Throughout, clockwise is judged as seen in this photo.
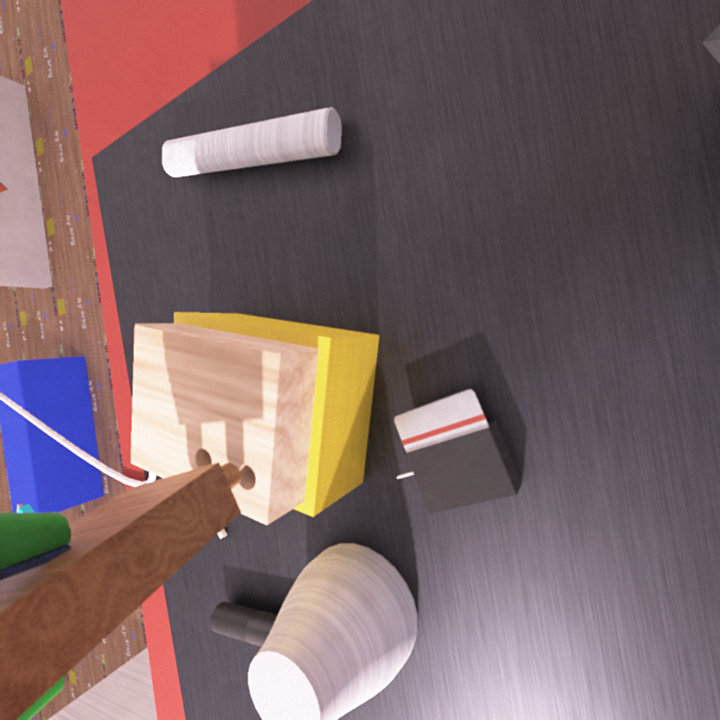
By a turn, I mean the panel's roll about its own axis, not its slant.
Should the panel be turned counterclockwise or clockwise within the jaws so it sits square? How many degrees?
25° clockwise
